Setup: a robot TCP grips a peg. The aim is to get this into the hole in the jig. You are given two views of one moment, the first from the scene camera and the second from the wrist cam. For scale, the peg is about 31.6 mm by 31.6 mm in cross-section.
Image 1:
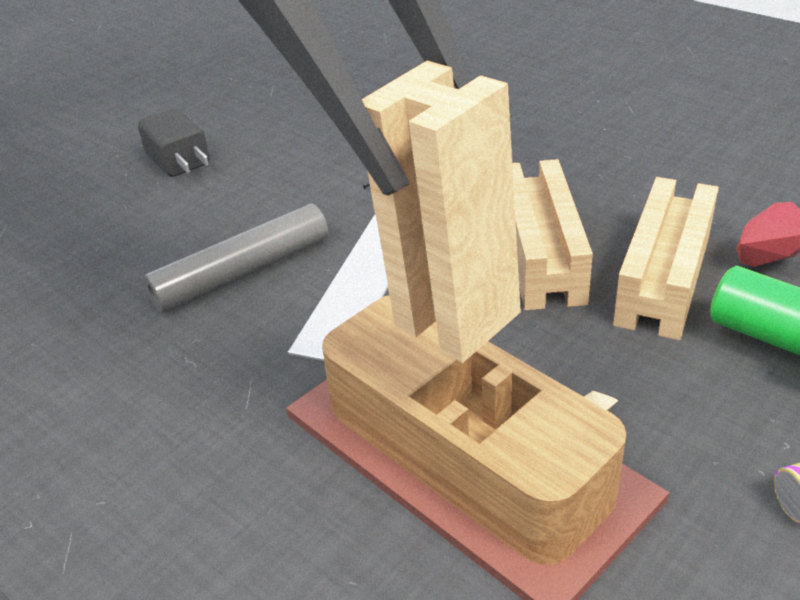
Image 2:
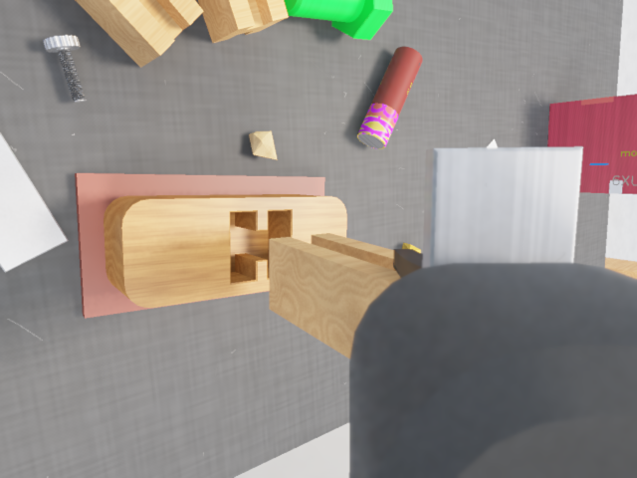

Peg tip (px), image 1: [457, 319]
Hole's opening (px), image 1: [475, 392]
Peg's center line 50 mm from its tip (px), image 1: [443, 201]
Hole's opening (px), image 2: [262, 245]
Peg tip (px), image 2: [300, 270]
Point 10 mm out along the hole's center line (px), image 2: [272, 248]
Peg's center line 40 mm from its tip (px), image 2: [354, 292]
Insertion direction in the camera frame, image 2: [-0.58, -0.12, 0.80]
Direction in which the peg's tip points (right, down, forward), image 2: [-0.54, -0.17, 0.82]
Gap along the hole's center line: 39 mm
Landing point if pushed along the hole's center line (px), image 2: [258, 257]
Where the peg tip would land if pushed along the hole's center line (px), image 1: [459, 397]
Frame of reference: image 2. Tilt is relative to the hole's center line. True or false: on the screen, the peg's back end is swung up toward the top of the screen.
False
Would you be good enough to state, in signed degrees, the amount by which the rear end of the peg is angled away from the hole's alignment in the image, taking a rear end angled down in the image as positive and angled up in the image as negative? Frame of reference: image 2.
+3.2°
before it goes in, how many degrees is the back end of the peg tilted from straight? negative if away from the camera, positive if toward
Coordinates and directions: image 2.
+1.6°
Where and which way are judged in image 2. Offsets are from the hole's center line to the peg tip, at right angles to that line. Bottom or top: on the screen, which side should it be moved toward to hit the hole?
top
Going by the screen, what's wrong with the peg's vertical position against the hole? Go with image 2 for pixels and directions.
It's low
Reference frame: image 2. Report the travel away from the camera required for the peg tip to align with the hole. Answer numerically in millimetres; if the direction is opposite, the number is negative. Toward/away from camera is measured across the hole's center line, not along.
1
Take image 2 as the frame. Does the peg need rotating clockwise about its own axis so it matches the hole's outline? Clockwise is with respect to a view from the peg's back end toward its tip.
Yes
